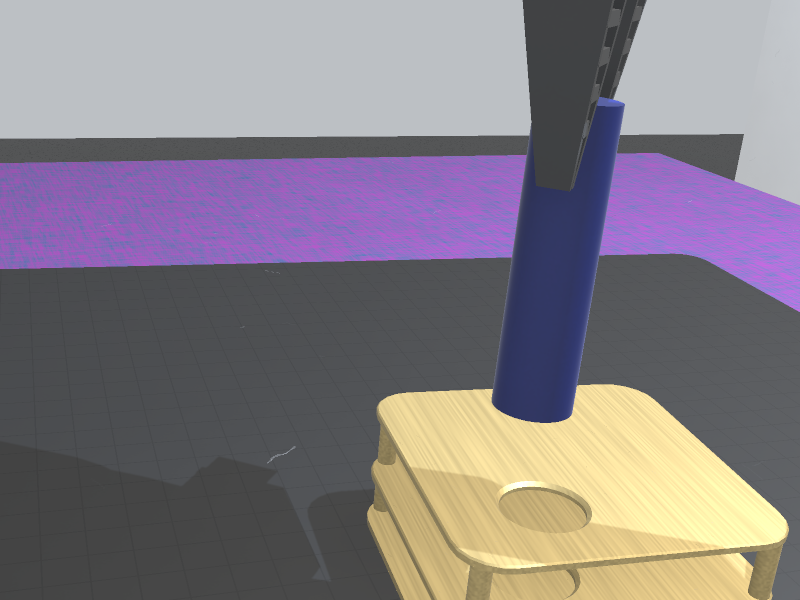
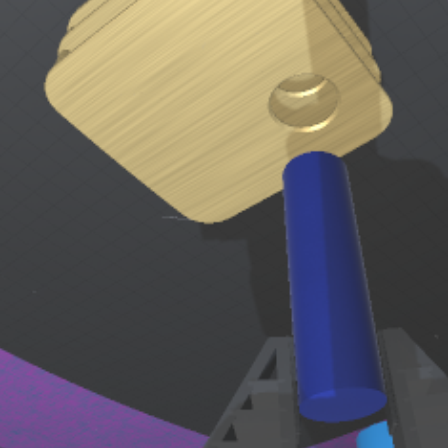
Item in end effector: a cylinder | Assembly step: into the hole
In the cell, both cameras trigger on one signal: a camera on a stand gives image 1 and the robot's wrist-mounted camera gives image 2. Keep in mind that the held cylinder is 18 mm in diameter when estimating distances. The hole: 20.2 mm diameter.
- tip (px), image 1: [531, 405]
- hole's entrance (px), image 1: [543, 506]
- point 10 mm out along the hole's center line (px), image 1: [549, 467]
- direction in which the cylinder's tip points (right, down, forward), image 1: [-0.10, 0.94, 0.31]
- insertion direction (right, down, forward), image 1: [-0.09, 0.93, 0.35]
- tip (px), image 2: [314, 175]
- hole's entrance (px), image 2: [304, 104]
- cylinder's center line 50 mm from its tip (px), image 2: [334, 334]
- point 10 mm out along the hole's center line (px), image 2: [308, 125]
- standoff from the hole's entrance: 24 mm
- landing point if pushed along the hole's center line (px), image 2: [305, 119]
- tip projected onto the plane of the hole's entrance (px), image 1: [517, 500]
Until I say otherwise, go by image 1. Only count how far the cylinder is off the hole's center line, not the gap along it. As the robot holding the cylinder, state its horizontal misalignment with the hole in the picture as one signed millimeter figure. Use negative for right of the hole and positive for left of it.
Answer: +6 mm
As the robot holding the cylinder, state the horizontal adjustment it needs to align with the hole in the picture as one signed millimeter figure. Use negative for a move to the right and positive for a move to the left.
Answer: -6 mm
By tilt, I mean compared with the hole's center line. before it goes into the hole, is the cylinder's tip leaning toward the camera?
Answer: yes
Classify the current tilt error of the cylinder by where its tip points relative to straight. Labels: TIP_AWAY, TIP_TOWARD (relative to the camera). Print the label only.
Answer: TIP_TOWARD
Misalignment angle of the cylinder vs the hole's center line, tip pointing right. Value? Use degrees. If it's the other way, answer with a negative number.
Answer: -1
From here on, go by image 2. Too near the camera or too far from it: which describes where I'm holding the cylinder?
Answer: Too far from it.
